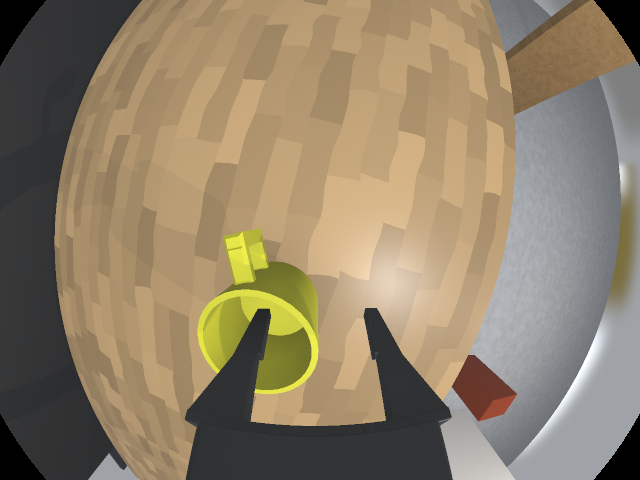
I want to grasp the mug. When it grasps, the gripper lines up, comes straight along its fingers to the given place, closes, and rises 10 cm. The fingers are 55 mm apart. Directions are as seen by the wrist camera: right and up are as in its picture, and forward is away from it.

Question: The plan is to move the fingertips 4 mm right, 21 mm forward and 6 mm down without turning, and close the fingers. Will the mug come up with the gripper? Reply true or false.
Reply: true
